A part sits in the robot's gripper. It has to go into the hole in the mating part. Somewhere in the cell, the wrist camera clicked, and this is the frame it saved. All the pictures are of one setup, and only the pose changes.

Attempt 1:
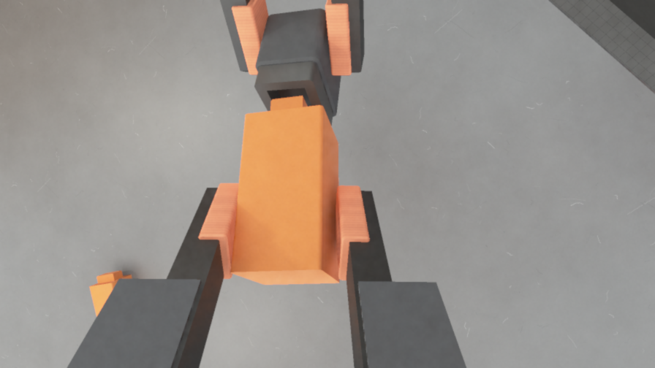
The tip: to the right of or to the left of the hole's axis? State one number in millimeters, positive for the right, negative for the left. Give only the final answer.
0
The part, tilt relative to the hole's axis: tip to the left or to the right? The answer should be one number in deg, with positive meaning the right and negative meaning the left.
-7
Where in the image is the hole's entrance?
(295, 110)

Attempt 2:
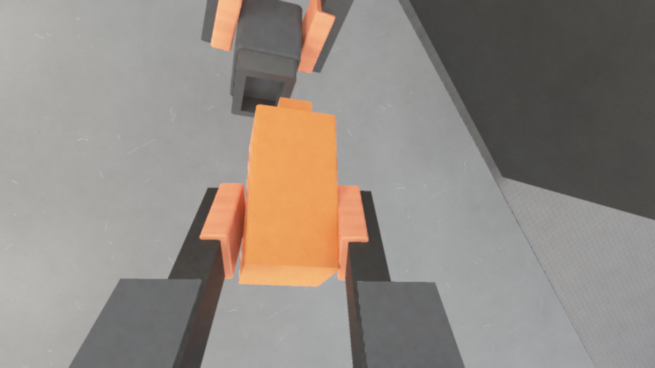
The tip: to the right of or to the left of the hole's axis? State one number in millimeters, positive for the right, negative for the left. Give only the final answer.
+12
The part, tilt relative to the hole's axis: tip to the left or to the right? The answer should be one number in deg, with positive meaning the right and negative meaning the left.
0
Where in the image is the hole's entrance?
(261, 97)

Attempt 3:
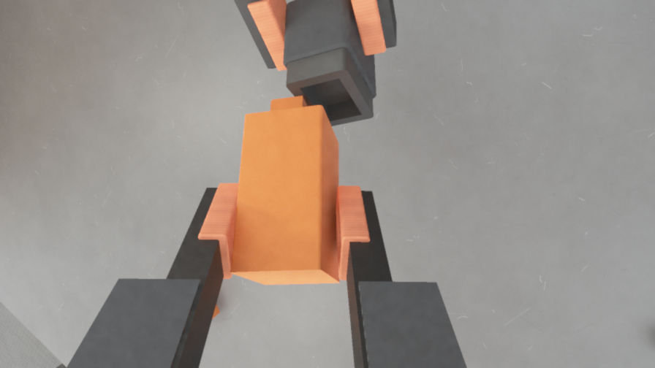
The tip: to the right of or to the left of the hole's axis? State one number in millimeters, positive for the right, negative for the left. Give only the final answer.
-14
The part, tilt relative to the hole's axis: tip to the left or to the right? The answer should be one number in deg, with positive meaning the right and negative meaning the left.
0
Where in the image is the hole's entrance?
(332, 102)

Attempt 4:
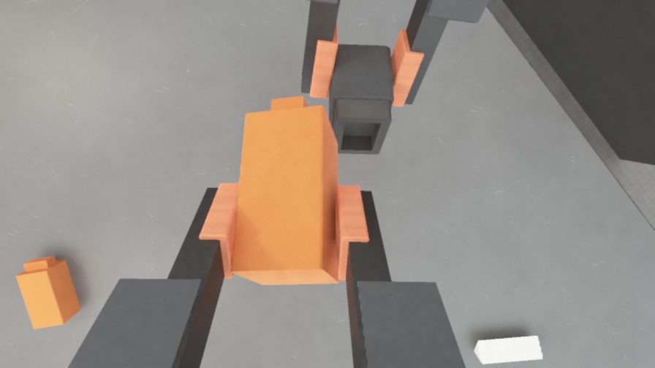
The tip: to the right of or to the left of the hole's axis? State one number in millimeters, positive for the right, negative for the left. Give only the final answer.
-27
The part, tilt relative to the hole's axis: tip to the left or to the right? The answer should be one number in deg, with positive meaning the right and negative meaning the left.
0
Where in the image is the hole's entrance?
(359, 137)

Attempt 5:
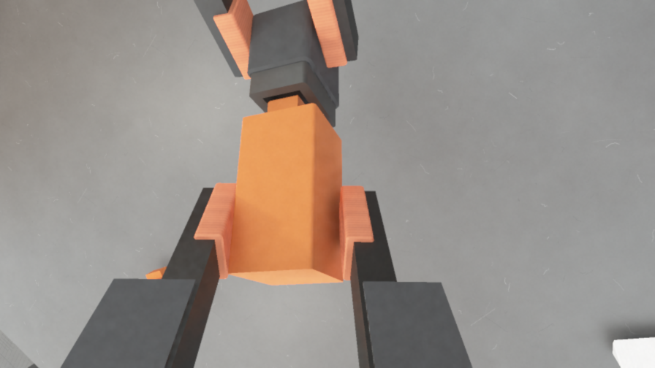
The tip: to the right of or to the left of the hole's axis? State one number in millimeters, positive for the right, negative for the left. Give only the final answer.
0
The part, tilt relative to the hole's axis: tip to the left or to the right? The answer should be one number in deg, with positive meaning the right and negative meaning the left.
0
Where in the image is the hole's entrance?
(295, 111)

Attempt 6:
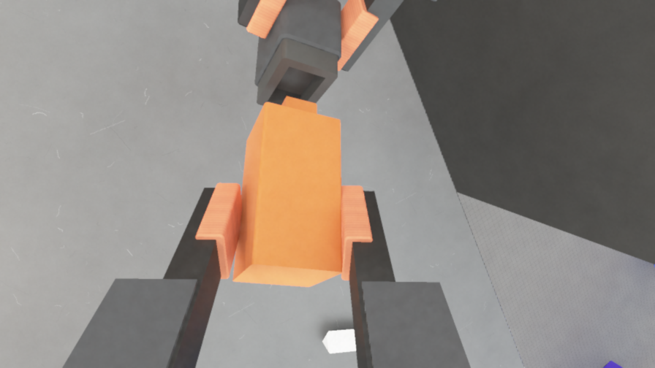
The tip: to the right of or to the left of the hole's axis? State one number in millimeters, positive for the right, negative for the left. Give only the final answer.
-1
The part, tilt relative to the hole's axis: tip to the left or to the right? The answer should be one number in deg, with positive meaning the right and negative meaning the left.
0
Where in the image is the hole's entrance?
(295, 90)

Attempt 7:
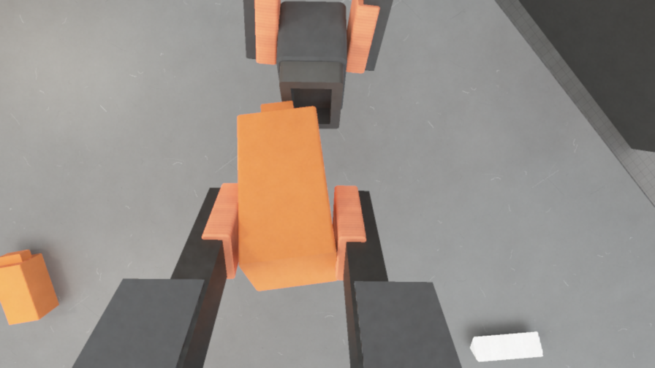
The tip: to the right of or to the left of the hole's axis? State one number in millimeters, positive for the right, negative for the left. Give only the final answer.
-12
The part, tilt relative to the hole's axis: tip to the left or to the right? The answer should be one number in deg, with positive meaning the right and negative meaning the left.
-7
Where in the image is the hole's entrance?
(311, 107)

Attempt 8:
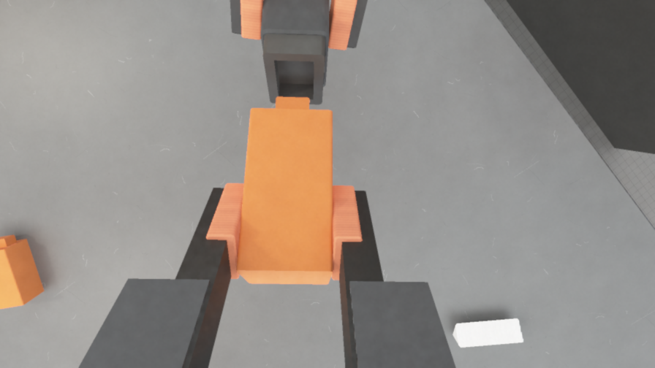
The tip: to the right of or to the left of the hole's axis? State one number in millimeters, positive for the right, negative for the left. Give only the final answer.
0
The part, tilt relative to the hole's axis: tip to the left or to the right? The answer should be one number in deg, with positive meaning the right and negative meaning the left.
0
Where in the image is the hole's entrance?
(295, 81)
